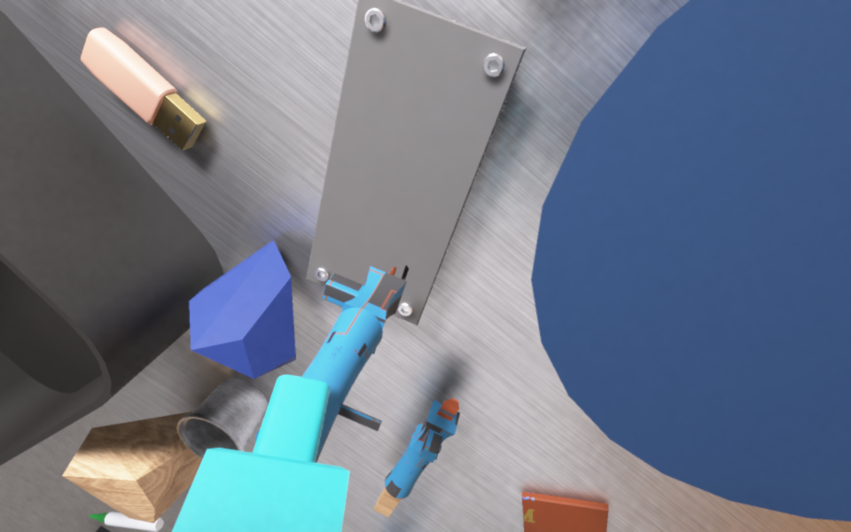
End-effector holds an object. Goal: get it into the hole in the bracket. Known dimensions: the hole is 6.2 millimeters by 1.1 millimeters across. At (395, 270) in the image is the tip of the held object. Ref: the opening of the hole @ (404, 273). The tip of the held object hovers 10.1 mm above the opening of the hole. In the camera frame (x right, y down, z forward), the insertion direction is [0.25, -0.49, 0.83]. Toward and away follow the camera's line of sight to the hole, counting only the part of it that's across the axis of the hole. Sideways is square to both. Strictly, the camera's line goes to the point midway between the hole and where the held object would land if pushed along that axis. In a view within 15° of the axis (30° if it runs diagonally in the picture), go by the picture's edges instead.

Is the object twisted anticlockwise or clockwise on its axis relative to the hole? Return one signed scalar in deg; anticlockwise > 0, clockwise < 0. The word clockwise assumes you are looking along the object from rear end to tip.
0
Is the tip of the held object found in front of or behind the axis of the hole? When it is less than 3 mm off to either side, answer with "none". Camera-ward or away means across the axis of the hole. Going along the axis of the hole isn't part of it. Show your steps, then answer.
Tip at (395, 270), hole at (404, 273)
Gap along the axis ≈ 10.1 mm
Pushed straight in, it lands at (405, 253)
Its miss has a component of 17.5 px toward the viewer
Scale that way ≈ 2.69 px/mm
Offset = 17.5 / 2.69 = 6.5 mm
Final answer: In front
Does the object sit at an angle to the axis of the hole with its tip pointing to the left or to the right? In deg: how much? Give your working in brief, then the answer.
Tip at (395, 270)
30 mm back along its center line: (356, 334)
If it were straight, that would be at (354, 336)
The difference has a component of 0.3 px to the right
At about 4.39 px/mm, that's 0.3 / 4.39 = 0.1 mm
Its rear end leans asin(0.1 / 30) = 0° that way
Final answer: 0°
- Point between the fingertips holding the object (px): (299, 407)
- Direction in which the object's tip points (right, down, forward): [0.24, -0.48, 0.84]
